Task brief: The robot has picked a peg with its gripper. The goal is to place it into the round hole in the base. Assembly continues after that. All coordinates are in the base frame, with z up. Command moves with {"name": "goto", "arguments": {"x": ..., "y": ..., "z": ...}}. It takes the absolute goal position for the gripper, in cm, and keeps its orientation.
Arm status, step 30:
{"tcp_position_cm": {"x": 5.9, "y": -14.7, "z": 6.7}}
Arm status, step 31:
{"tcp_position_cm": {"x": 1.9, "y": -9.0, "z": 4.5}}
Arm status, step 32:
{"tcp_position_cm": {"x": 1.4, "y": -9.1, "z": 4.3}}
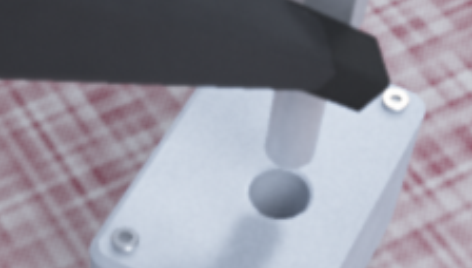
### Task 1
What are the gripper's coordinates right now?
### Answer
{"x": 1.4, "y": -9.1, "z": 4.3}
